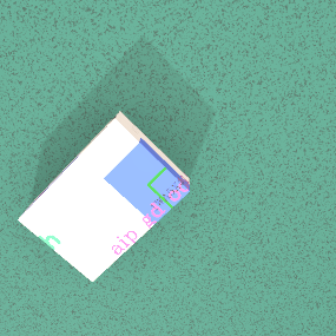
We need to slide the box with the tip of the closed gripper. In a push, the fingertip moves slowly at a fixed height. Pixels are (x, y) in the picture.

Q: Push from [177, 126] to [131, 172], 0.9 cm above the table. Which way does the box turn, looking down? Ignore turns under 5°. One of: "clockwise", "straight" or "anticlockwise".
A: straight
